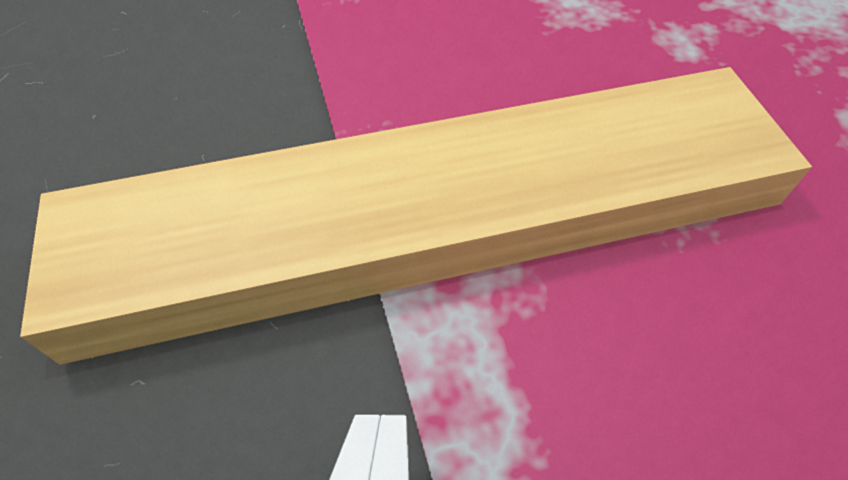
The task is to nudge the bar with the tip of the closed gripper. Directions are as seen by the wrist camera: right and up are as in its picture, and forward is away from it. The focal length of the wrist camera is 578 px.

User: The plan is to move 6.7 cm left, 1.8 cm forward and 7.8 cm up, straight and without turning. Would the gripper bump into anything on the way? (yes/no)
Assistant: no
